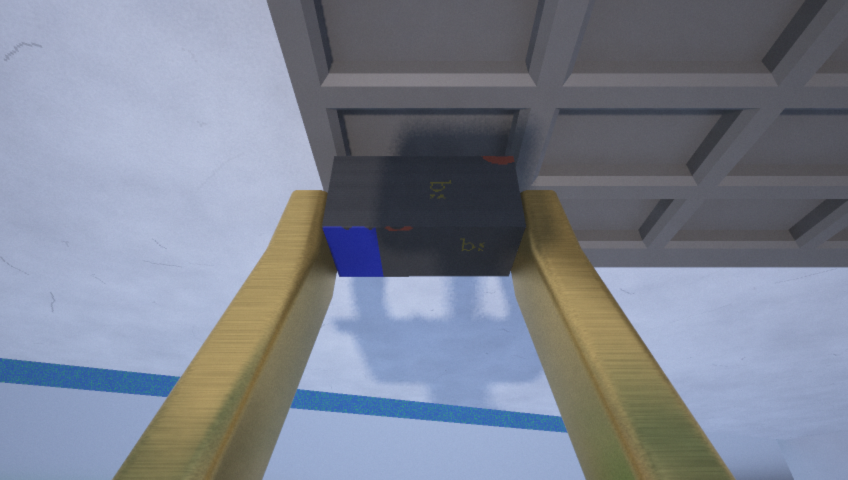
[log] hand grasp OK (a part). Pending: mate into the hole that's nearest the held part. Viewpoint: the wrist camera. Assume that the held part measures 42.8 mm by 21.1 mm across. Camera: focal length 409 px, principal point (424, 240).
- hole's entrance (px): (427, 150)
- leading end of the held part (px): (423, 185)
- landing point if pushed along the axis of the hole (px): (423, 159)
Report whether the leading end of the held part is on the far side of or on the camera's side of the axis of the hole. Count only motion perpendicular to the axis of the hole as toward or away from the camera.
far side
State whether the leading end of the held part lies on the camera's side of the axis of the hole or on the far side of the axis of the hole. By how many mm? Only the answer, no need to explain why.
3 mm to the far side
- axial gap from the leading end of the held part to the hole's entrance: 10 mm
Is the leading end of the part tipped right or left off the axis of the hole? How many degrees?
0°
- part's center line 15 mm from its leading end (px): (423, 232)
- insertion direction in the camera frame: [0.00, -0.82, 0.57]
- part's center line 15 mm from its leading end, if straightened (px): (423, 232)
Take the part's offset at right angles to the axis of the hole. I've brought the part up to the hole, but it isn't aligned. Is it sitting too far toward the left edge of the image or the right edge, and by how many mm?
The left edge, 1 mm
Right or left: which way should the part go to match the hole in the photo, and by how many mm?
Right, 1 mm
